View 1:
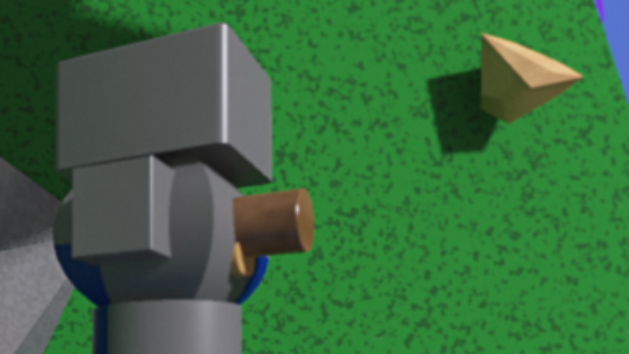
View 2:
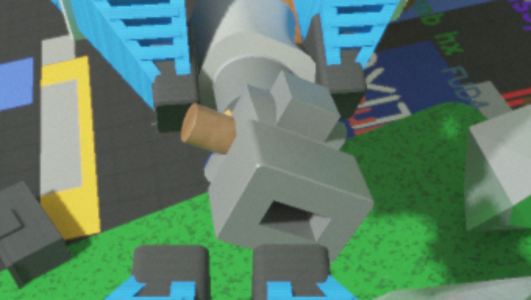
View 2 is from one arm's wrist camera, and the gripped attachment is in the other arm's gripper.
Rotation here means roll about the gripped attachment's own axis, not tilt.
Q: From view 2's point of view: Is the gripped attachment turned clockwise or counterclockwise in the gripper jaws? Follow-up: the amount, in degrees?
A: 26° clockwise
